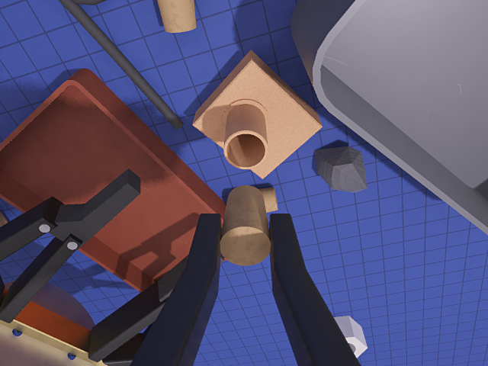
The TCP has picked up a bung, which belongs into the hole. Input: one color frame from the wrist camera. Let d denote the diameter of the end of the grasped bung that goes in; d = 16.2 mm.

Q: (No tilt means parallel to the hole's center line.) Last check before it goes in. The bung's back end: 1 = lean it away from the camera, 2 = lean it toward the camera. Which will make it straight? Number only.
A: 1
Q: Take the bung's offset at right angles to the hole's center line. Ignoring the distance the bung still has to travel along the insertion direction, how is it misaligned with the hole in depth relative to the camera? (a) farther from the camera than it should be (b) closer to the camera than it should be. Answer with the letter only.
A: a
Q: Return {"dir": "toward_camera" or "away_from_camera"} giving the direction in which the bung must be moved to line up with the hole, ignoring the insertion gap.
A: {"dir": "toward_camera"}
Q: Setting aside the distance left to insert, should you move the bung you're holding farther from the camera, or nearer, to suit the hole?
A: Nearer
